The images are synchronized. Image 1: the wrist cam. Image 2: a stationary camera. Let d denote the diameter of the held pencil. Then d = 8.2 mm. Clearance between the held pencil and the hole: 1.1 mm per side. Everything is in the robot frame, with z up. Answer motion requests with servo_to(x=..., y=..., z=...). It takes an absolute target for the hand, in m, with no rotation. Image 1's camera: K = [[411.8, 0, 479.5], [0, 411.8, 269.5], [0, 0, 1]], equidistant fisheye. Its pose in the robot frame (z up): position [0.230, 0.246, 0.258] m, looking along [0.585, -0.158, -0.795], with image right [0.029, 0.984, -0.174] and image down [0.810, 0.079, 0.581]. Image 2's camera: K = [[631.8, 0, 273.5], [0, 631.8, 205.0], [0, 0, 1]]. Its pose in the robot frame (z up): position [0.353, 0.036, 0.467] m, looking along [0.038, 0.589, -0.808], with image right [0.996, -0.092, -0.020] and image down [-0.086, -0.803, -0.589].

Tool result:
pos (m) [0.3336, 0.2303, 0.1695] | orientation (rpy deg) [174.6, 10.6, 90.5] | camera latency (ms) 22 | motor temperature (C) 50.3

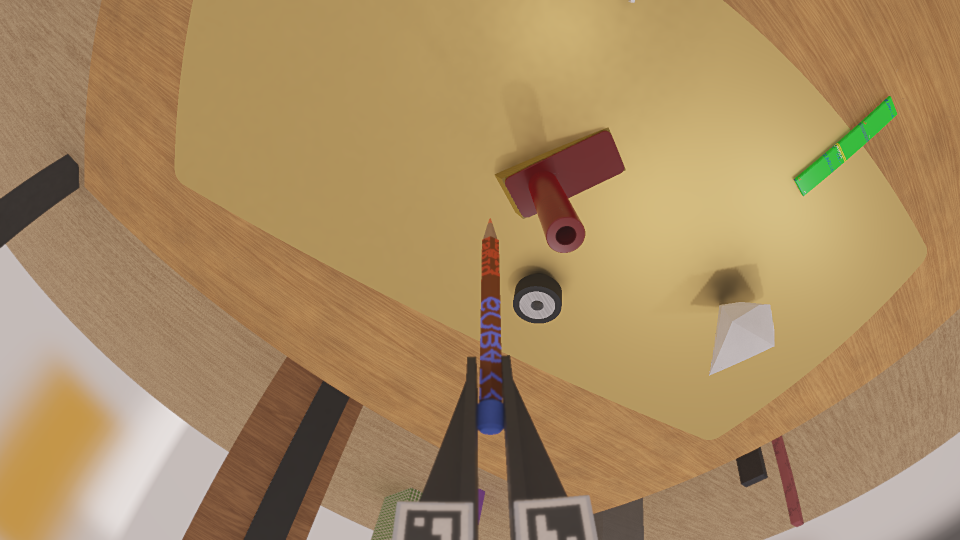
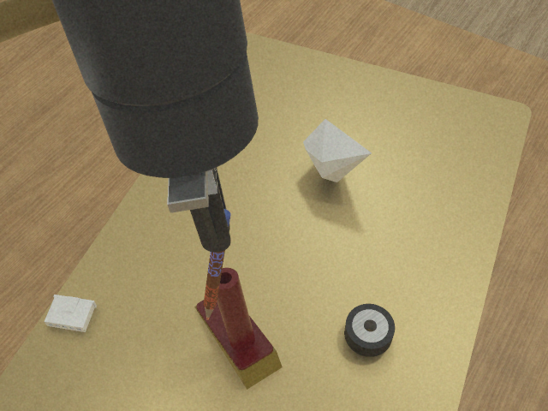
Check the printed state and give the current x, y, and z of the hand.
[0.3336, 0.2303, 0.1695]

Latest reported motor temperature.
50.3 C

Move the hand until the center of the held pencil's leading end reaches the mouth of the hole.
servo_to(x=0.3453, y=0.2654, z=0.1598)
